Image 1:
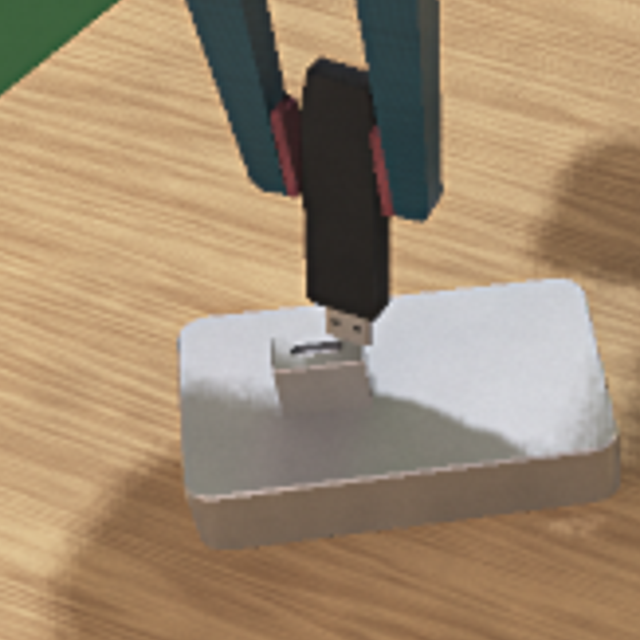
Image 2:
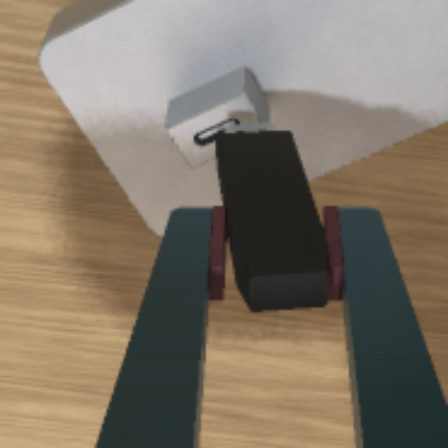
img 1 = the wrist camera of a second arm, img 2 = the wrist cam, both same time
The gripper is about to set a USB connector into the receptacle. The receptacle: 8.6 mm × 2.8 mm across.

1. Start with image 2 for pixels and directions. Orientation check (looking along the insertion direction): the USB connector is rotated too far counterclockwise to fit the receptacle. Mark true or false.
False

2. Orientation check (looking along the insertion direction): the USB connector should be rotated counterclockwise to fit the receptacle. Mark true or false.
True

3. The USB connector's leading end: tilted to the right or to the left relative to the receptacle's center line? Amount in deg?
Left, 7 degrees

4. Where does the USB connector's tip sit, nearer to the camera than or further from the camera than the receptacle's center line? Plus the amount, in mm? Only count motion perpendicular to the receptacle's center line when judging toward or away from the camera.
Nearer, 2.1 mm

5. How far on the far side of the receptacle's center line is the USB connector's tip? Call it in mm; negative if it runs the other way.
-2.1

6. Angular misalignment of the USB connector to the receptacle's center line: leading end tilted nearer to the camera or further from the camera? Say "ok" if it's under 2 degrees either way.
Further

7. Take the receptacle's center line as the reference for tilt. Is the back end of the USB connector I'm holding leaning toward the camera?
Yes.
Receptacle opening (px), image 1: (316, 348)
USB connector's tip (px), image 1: (349, 337)
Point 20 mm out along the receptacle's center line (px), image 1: (294, 248)
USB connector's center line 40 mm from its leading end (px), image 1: (345, 117)
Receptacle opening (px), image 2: (216, 132)
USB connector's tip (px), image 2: (249, 129)
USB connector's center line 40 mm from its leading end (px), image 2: (281, 261)
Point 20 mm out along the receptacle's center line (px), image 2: (211, 200)
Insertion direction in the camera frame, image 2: [0.00, -0.43, 0.90]
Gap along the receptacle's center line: 2.2 mm
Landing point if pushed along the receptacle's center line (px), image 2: (249, 123)
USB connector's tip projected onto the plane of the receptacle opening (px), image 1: (351, 348)
